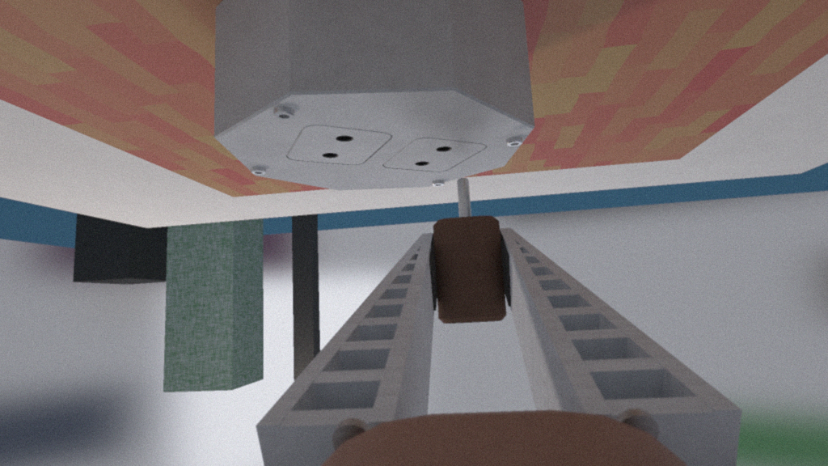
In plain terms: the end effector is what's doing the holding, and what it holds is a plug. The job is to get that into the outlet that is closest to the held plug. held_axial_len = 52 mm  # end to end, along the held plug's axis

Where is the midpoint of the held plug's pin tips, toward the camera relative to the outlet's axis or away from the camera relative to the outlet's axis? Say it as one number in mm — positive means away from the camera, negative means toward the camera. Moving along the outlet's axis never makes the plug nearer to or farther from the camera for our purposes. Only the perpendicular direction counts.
0

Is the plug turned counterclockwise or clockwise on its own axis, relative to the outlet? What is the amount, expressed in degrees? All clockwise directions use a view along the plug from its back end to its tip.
Counterclockwise, 31 degrees
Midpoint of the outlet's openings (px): [432, 156]
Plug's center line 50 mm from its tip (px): [471, 315]
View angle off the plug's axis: 76 degrees
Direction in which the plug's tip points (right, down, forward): [-0.05, -0.99, 0.15]
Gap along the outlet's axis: 13 mm
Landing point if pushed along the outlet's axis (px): [460, 154]
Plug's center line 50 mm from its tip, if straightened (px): [471, 315]
